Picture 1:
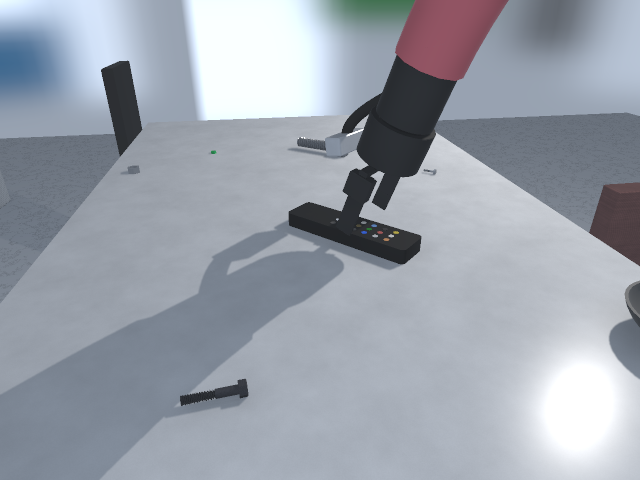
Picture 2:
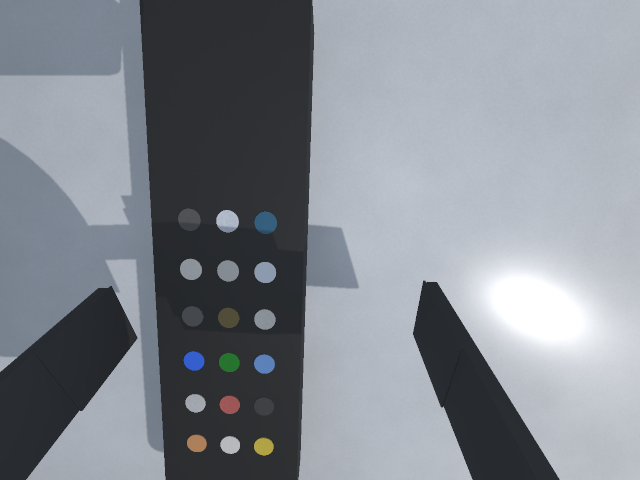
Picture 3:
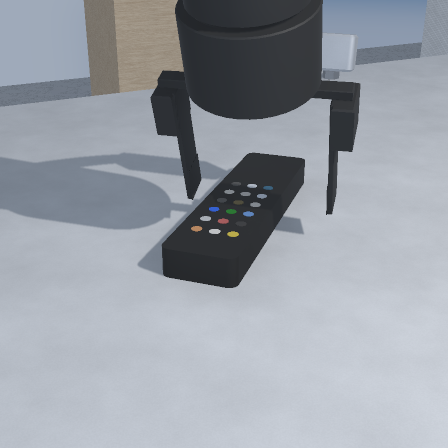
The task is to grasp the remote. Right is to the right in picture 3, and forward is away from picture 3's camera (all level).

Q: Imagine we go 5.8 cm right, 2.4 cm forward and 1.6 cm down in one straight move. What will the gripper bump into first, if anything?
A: The remote
